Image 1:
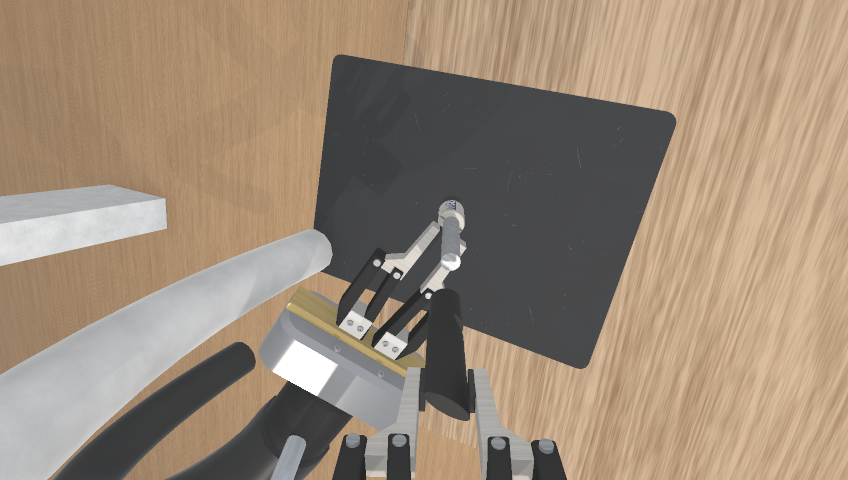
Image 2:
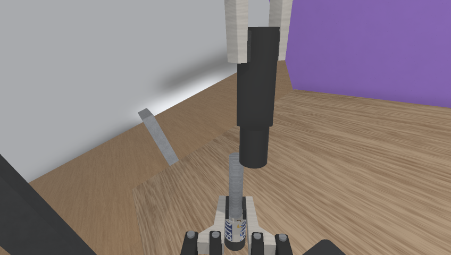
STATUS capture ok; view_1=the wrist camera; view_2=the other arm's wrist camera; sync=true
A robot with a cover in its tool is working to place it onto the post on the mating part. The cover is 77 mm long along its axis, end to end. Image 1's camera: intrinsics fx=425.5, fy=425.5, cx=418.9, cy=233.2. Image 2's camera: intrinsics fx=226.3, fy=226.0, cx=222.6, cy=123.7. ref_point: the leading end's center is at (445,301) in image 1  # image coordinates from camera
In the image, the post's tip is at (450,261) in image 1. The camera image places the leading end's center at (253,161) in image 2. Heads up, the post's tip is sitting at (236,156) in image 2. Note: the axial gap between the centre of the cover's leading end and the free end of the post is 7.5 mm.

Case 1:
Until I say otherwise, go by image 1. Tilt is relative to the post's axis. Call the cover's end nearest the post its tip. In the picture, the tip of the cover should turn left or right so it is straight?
right
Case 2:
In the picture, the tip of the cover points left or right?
left
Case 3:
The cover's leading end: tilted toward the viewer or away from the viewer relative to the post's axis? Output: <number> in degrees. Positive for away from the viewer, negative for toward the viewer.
+3
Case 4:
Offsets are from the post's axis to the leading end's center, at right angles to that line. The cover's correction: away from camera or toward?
Toward the camera.
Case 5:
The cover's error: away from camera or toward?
Away from the camera.
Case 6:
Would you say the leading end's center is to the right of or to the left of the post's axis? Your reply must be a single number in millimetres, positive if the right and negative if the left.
-2.3
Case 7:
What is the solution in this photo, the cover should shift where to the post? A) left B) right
B
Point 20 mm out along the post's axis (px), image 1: (450,280)
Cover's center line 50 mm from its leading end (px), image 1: (446,360)
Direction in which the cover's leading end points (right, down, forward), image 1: [0.05, -0.36, 0.93]
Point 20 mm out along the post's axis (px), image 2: (236,130)
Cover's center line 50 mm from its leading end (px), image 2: (256,81)
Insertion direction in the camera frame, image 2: [0.01, 0.92, 0.40]
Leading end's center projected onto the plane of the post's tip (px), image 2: (252,171)
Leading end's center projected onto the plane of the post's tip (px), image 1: (445,294)
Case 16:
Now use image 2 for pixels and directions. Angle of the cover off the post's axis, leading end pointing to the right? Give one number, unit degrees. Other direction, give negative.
0
